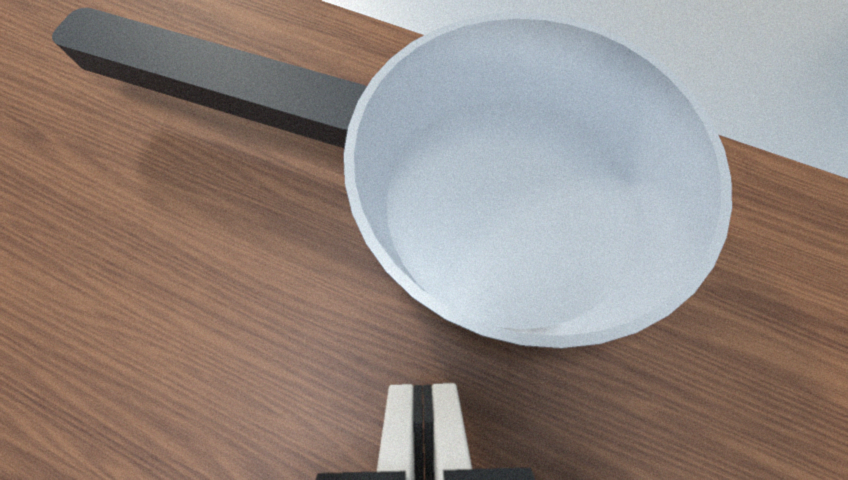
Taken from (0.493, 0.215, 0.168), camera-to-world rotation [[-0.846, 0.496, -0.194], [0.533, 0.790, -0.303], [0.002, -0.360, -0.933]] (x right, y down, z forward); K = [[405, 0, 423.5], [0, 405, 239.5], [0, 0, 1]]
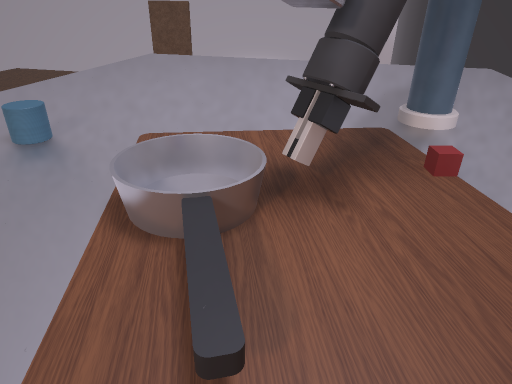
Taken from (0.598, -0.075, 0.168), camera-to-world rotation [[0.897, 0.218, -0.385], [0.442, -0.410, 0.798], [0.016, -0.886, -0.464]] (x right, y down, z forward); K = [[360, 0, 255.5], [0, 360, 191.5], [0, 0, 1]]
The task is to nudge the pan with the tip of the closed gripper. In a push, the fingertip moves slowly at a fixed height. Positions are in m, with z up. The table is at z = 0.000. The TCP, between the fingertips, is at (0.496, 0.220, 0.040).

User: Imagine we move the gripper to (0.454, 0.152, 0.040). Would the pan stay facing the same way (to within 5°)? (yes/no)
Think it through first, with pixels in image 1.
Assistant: The push goes from (423, 418) to (421, 177).
In image 1, it goes mostly up.
The center of mass is at (491, 182). Projected to the push's height, it's at (501, 151).
The push's line passes left of the center of mass.
Pushing up, left of the center of mass, turns it clockwise.
Answer: no
